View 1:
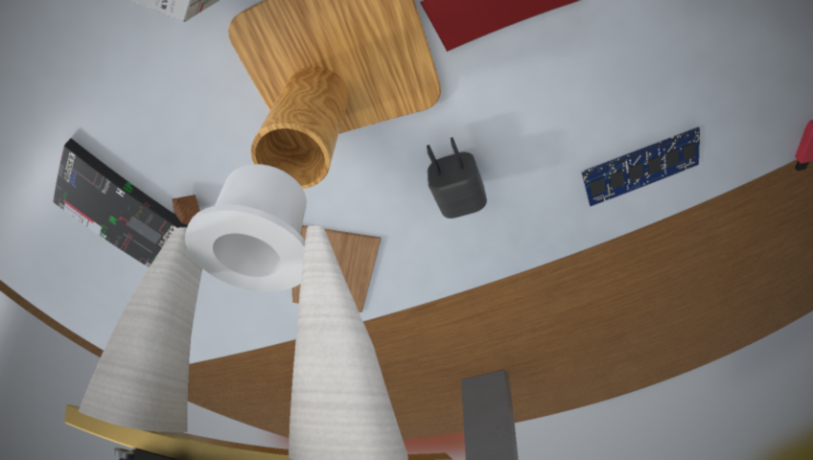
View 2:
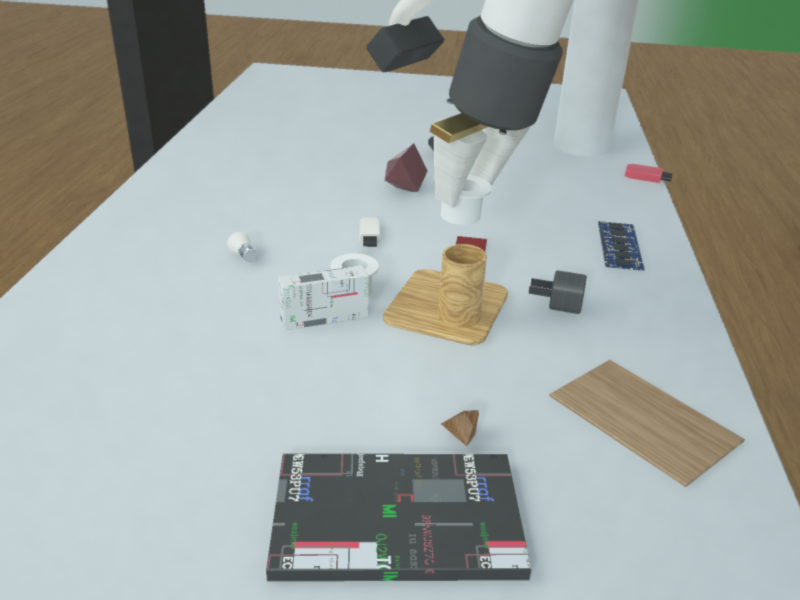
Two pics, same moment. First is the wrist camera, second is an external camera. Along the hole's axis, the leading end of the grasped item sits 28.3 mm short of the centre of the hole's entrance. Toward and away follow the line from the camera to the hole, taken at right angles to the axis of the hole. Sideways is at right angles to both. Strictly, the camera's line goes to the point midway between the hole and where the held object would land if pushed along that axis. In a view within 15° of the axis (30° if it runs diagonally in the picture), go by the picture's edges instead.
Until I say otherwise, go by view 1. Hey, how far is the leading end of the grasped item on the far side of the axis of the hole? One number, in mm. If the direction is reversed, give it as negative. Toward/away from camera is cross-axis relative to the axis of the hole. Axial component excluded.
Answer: -5.1
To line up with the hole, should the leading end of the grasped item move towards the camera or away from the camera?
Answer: Away
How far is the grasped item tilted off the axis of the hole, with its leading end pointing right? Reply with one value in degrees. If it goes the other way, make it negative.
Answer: -2
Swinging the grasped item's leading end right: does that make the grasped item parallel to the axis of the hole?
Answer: Yes
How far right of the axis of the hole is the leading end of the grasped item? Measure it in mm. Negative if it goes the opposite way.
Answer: -3.2
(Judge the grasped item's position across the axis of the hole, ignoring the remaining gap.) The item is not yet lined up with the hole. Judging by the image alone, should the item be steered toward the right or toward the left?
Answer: Toward the right
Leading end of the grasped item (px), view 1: [264, 197]
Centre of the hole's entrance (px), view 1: [289, 158]
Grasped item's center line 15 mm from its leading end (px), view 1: [253, 233]
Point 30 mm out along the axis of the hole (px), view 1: [268, 214]
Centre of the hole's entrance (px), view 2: [464, 254]
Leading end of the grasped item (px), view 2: [460, 215]
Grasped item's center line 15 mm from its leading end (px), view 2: [462, 196]
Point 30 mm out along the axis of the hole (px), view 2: [468, 216]
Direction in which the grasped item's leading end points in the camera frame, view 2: [-0.07, 0.84, 0.54]
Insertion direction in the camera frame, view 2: [-0.04, 0.84, 0.54]
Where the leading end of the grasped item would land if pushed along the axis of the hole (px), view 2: [457, 251]
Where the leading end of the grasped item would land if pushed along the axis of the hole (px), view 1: [285, 146]
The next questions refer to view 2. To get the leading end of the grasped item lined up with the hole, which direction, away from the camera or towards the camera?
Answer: Towards
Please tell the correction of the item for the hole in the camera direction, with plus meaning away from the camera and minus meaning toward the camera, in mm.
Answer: -3.0 mm
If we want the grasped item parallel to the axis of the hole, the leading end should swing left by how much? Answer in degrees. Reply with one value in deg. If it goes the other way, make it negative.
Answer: -2
